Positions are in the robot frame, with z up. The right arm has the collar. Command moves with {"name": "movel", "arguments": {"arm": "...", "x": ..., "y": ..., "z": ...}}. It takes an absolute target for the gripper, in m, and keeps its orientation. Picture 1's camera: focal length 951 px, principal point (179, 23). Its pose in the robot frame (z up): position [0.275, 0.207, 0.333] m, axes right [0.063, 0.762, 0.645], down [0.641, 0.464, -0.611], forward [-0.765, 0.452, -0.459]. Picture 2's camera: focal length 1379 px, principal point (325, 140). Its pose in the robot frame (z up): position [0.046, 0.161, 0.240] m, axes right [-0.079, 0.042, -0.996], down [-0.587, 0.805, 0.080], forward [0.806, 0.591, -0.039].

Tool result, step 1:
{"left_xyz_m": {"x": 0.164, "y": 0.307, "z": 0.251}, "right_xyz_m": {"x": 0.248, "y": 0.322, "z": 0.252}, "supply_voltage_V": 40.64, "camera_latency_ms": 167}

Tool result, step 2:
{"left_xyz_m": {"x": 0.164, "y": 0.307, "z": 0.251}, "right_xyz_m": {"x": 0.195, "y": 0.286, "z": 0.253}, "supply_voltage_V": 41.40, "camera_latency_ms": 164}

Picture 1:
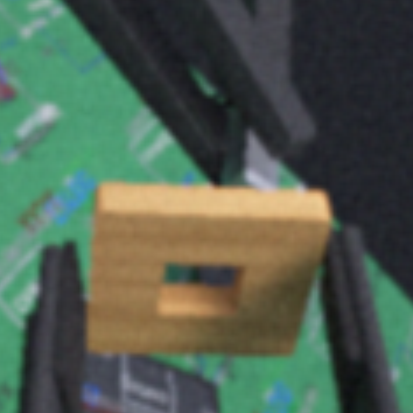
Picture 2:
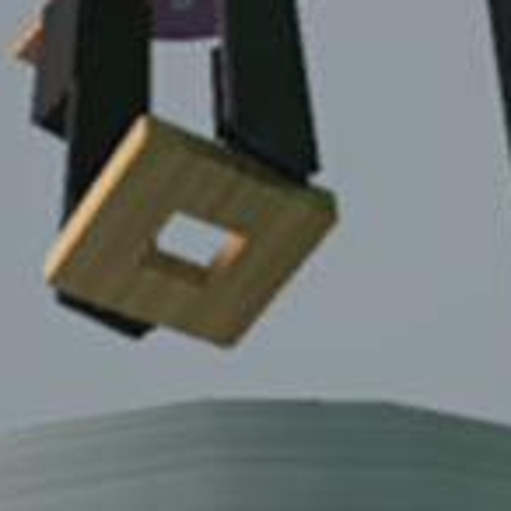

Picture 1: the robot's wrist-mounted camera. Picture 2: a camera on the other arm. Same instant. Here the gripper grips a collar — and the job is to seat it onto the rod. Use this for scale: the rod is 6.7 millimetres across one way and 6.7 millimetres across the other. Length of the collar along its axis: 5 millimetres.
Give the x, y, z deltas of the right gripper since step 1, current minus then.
{"x": -0.053, "y": -0.036, "z": 0.001}
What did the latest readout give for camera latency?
164 ms
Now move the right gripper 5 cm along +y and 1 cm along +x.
{"name": "movel", "arguments": {"arm": "right", "x": 0.205, "y": 0.336, "z": 0.253}}
